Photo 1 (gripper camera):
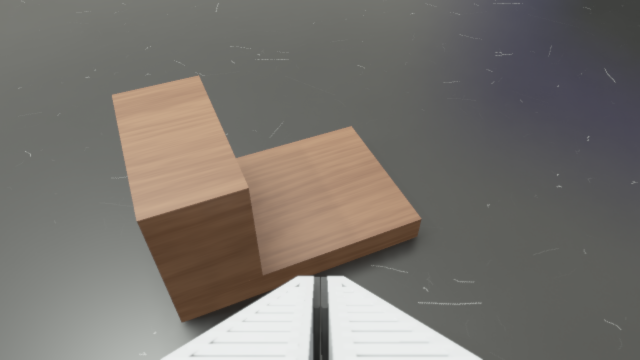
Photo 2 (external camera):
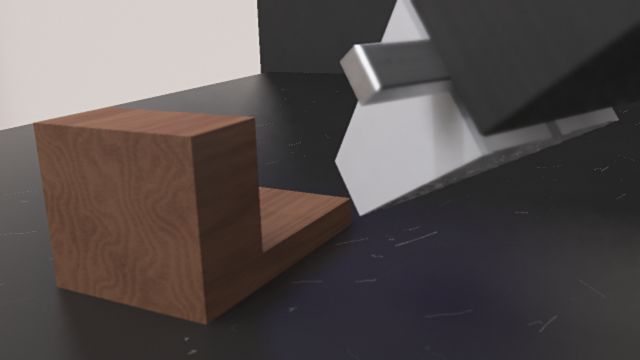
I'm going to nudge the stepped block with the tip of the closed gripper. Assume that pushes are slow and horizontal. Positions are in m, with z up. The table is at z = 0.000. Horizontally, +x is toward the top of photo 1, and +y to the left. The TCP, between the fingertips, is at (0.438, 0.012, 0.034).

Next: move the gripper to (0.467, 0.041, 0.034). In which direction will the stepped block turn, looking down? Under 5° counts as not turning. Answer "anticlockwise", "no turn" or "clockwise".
clockwise
